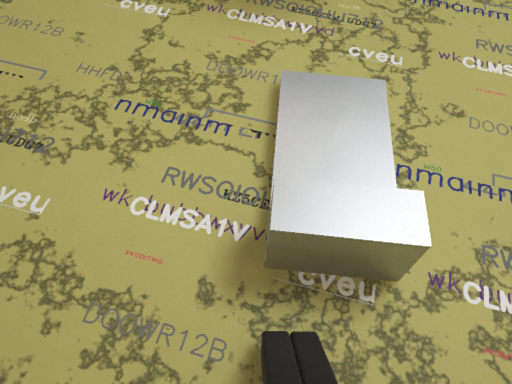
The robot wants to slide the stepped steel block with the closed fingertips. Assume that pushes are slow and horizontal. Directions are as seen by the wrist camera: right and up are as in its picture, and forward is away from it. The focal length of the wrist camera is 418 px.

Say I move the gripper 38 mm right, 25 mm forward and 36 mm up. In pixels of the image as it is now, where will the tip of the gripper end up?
(371, 243)

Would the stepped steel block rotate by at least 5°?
Yes
